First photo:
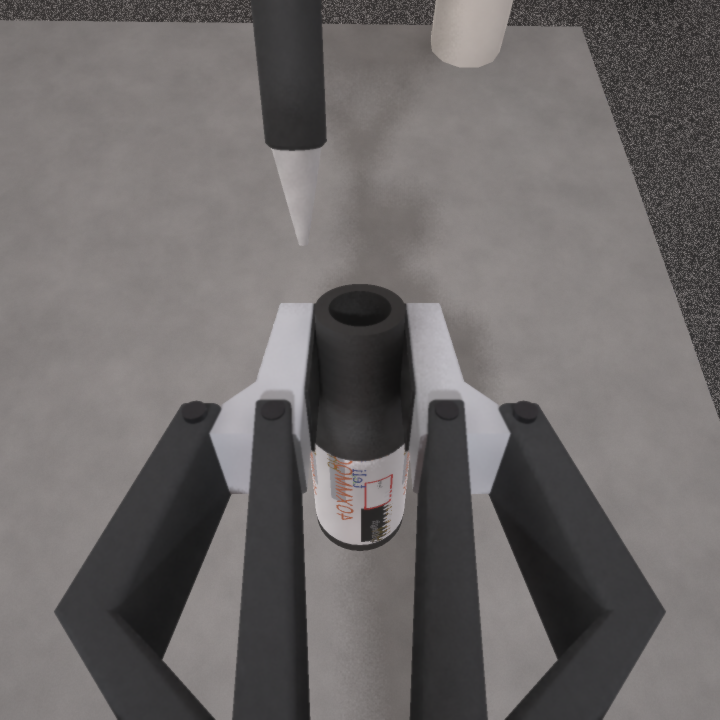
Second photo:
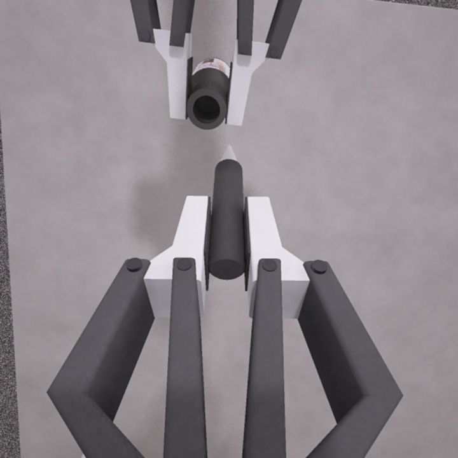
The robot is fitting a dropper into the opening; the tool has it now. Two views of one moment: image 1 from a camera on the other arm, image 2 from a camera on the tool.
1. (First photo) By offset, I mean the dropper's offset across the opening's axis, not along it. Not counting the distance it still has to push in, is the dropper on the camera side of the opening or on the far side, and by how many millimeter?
On the far side, 17.0 mm.

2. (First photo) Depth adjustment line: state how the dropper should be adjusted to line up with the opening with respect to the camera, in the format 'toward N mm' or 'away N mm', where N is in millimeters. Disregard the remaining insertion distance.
toward 17.0 mm

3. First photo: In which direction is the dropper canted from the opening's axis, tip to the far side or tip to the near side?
near side

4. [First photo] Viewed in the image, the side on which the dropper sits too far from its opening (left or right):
Left
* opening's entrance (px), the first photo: (360, 307)
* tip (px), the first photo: (303, 244)
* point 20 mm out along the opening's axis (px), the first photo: (360, 227)
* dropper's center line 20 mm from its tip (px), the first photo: (297, 158)
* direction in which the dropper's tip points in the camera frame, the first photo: [0.01, 0.85, 0.53]
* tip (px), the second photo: (229, 147)
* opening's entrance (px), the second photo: (206, 110)
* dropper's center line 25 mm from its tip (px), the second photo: (228, 172)
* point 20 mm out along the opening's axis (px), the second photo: (203, 121)
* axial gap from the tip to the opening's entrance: 8.1 mm
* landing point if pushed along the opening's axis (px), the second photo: (229, 141)
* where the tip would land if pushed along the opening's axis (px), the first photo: (305, 272)
